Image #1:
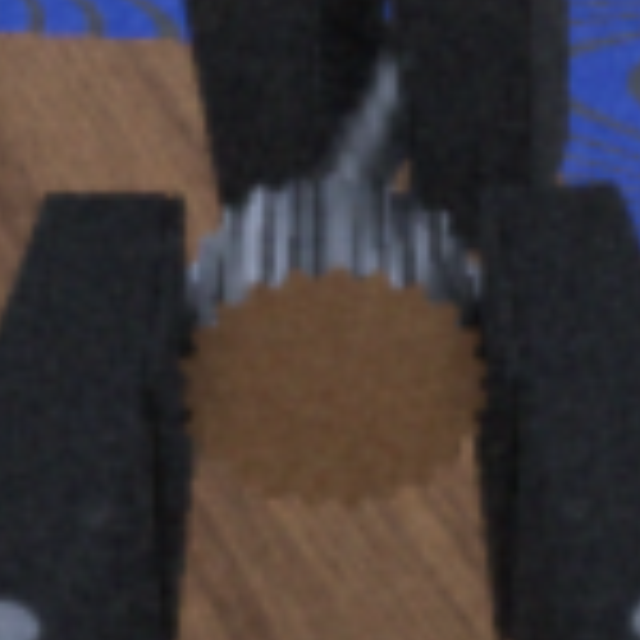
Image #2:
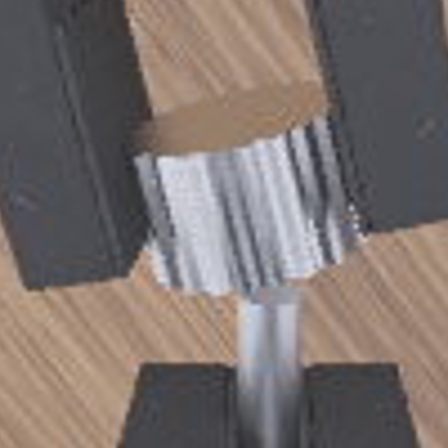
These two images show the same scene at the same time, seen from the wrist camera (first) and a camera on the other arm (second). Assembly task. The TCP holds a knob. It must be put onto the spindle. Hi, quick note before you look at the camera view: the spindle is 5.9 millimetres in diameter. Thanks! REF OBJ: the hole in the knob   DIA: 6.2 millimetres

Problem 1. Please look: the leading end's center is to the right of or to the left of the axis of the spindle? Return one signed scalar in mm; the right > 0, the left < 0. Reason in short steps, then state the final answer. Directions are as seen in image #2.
Leading end at (264, 247), spindle at (270, 293)
Gap along the axis ≈ 3.1 mm
Pushed straight on, it lands at (264, 277)
Its miss has a component of 5.7 px to the left
Scale that way ≈ 10.91 px/mm
Offset = 5.7 / 10.91 = 0.5 mm
So: -0.5

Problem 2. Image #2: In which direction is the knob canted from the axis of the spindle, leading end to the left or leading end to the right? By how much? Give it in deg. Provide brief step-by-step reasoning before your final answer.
Leading end at (264, 247)
10 mm back along its center line: (239, 149)
If it were straight, that would be at (265, 147)
The difference has a component of 25.7 px to the left
At about 10.99 px/mm, that's 25.7 / 10.99 = 2.3 mm
Its rear end leans asin(2.3 / 10) = 13° that way, so its leading end points to the right
So: Right, 13°

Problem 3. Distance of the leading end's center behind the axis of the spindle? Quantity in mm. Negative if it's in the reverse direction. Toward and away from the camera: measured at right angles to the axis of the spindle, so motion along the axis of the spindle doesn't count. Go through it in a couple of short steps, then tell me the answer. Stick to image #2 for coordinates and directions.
Image #2: leading end at (264, 247), spindle at (270, 293)
Image #1: leading end at (333, 294), spindle at (330, 230)
Let g be the gap along the axis, d the offset away from image #2's camera, and s the offset to the right in image #2
s ≈ -0.5 mm
In image #2 it looks 4.4 mm out along the axis: 0.91 g + 0.41 d = 4.4
In image #1 it looks 4.3 mm out along the axis: 0.55 g + 0.74 d + 0.39 s = 4.3
Solving: g = 3.2 mm, d = 3.7 mm
So: 3.7

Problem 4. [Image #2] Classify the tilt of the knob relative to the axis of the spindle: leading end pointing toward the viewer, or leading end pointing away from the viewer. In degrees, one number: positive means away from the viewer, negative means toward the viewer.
-1

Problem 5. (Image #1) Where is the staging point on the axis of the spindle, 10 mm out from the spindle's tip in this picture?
(296, 299)

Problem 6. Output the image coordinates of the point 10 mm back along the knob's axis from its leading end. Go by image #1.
(333, 368)

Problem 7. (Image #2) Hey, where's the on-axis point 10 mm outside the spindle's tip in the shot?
(270, 192)

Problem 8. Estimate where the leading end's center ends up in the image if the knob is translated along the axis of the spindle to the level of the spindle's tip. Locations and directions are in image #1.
(342, 272)

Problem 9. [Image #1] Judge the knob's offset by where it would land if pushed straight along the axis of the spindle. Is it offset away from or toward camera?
Away

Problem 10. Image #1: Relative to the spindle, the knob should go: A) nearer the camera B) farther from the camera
A

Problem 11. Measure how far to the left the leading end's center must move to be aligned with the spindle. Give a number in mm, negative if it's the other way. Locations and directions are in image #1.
2.2
